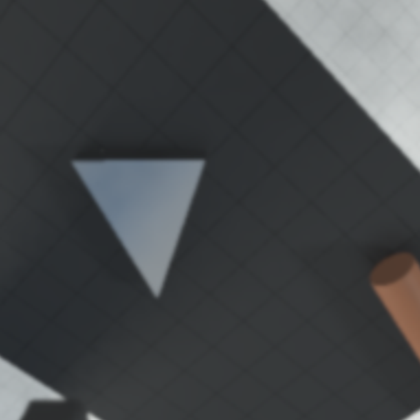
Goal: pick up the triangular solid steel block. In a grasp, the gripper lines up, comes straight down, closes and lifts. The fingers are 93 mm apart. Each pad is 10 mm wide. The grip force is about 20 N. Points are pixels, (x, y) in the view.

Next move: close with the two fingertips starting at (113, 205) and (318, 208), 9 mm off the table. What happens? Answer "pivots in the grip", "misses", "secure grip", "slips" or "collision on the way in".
collision on the way in
